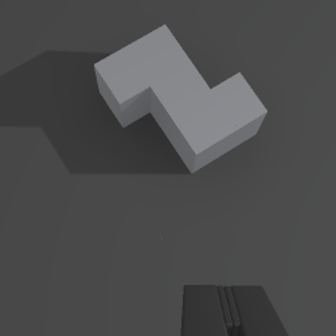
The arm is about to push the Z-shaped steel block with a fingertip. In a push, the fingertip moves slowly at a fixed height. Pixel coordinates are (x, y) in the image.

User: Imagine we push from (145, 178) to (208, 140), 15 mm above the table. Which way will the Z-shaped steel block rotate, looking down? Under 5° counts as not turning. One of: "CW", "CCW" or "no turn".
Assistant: CCW
